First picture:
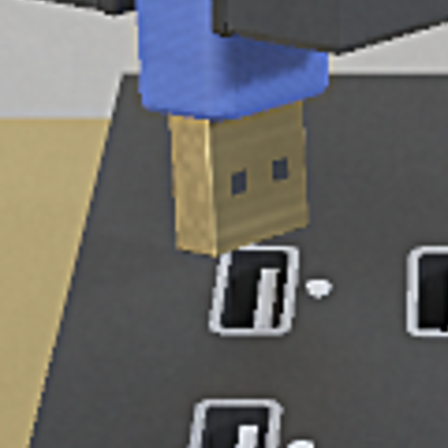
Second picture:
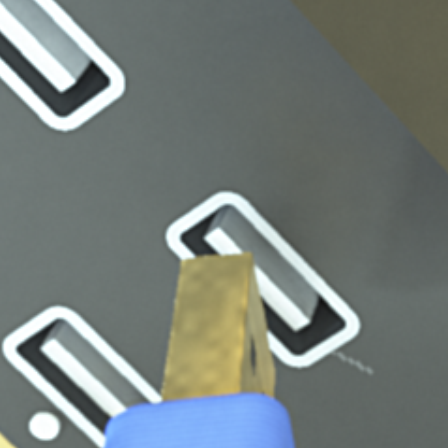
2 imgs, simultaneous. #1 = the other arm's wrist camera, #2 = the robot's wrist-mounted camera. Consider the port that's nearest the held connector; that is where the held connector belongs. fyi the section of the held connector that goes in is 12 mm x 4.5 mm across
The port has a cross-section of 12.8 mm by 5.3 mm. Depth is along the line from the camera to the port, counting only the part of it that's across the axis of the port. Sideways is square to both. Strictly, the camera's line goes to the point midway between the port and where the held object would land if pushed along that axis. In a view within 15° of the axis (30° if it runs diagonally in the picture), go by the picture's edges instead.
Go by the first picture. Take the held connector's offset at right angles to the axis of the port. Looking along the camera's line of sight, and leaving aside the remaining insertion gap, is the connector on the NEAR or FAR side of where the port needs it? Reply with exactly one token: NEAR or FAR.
NEAR

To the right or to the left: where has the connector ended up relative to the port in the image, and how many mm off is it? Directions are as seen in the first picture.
To the left, 1 mm

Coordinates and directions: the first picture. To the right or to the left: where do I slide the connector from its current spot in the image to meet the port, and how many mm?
To the right, 1 mm

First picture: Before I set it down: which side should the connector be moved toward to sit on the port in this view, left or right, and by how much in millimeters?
Right, 1 millimeter

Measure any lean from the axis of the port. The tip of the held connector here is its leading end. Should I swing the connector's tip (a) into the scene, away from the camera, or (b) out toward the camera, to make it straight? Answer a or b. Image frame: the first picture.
a
